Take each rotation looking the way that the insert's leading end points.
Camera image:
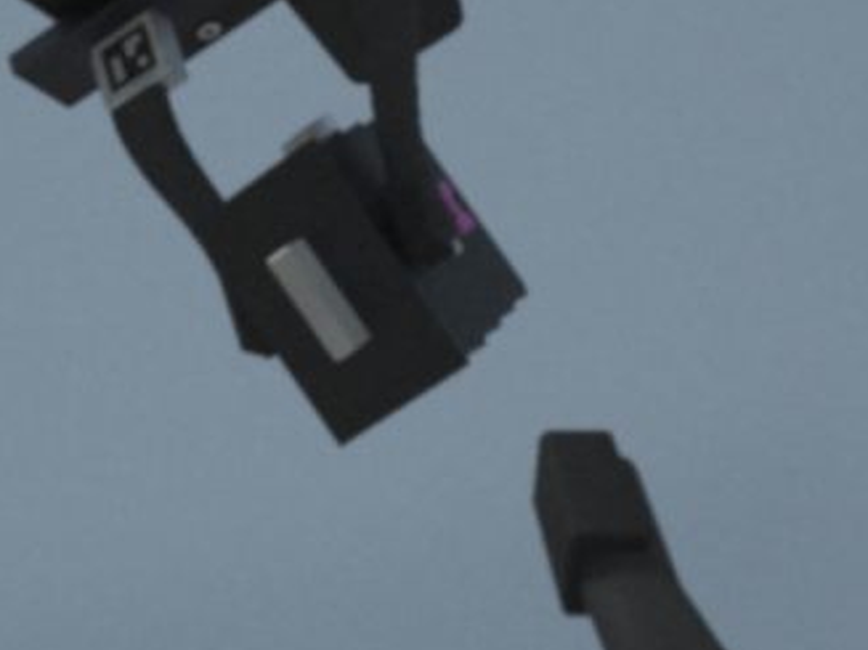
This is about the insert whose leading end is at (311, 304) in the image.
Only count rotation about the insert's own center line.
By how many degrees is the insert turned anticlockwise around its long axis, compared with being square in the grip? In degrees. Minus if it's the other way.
-4.2

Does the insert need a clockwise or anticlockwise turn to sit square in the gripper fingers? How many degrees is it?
4.2 degrees anticlockwise
